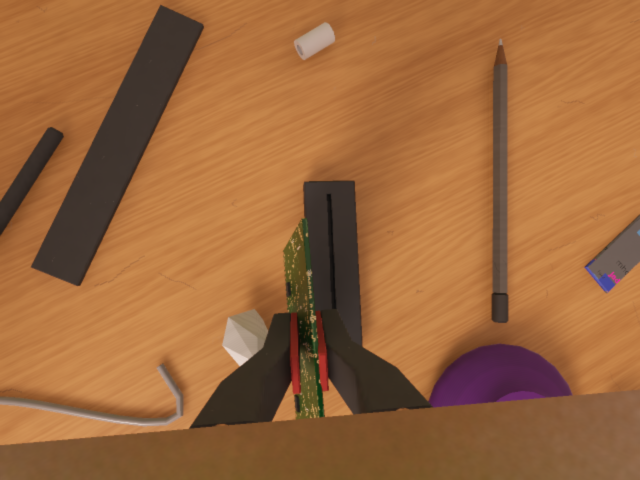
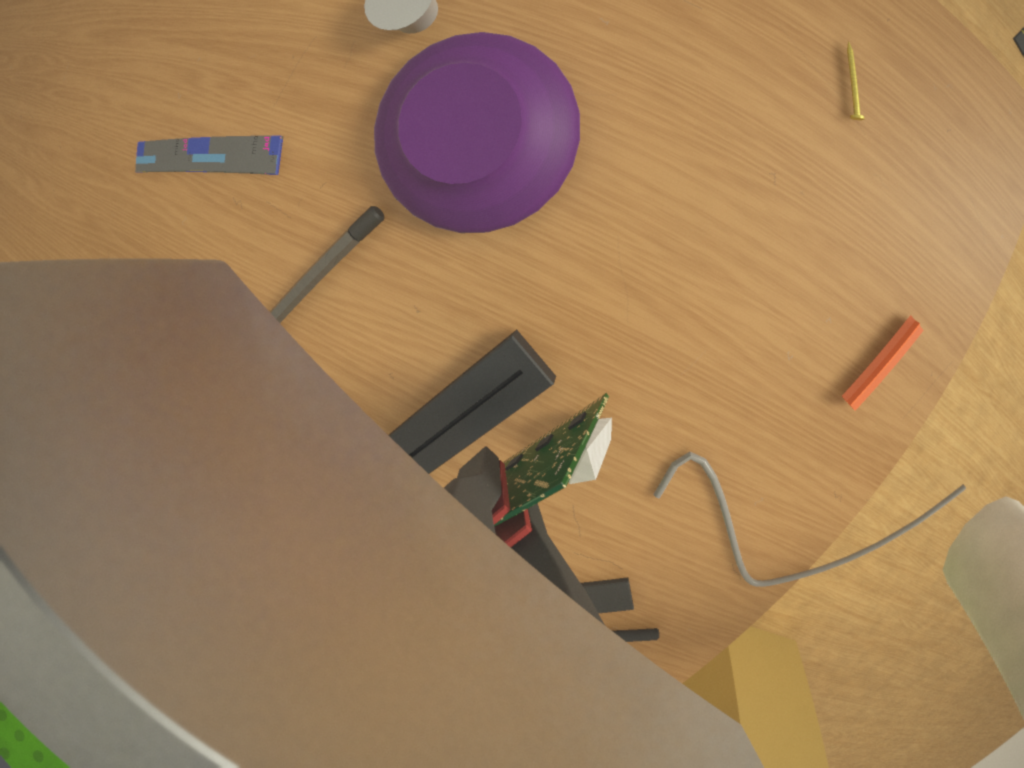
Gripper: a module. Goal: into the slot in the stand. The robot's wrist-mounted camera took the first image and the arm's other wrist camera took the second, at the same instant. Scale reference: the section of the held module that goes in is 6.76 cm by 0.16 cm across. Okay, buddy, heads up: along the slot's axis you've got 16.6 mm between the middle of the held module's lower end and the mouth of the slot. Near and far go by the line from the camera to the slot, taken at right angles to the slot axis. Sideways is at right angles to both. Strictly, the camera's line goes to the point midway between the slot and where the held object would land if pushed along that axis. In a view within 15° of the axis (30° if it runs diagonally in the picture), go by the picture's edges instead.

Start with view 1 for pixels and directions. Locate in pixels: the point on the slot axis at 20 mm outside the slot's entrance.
[338, 266]

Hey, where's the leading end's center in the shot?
[290, 331]

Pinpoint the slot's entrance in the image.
[332, 266]

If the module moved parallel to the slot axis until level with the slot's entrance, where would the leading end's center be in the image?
[289, 325]

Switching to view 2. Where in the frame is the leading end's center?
[533, 444]

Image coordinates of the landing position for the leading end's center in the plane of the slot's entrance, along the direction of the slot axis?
[540, 423]

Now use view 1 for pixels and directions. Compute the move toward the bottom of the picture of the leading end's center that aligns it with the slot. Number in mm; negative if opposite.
-26.8

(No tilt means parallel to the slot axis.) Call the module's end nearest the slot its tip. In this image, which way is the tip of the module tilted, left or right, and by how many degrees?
Left, 6 degrees

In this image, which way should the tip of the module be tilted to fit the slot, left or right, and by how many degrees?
Right, 6 degrees

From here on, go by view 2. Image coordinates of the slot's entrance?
[457, 420]

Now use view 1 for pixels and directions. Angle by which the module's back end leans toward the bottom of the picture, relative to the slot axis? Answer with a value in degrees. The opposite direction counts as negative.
-9

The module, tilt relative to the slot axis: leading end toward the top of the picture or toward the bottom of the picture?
Down

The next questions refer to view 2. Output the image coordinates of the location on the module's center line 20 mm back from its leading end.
[513, 472]

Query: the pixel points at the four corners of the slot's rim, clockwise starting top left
[404, 458], [517, 371], [521, 375], [407, 461]

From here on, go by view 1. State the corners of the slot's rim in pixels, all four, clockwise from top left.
[327, 195], [331, 195], [337, 338], [333, 339]

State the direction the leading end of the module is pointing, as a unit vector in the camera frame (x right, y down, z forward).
[-0.19, 0.21, 0.96]

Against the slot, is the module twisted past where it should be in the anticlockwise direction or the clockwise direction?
anticlockwise

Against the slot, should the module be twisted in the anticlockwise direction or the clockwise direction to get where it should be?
clockwise

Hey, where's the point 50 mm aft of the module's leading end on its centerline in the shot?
[312, 331]
